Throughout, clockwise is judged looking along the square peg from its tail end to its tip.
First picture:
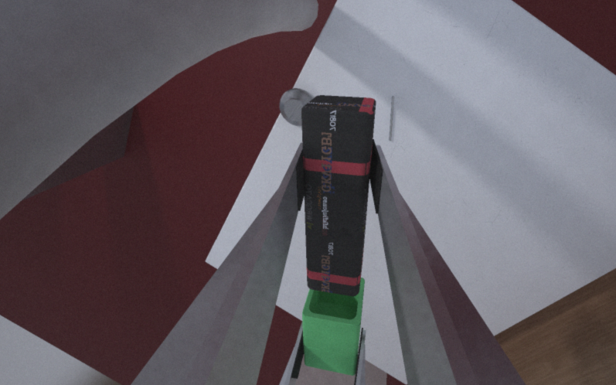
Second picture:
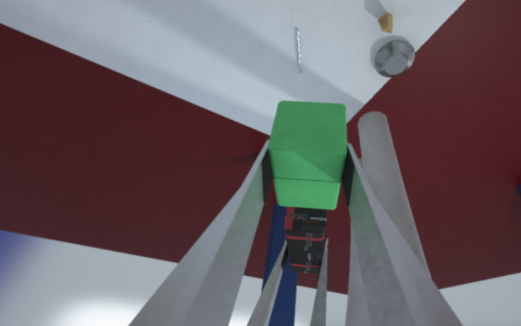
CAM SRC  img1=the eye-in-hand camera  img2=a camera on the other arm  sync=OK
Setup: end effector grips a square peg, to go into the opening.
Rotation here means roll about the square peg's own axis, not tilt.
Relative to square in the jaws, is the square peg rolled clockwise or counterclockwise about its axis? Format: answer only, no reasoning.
clockwise

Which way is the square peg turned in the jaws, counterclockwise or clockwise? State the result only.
clockwise
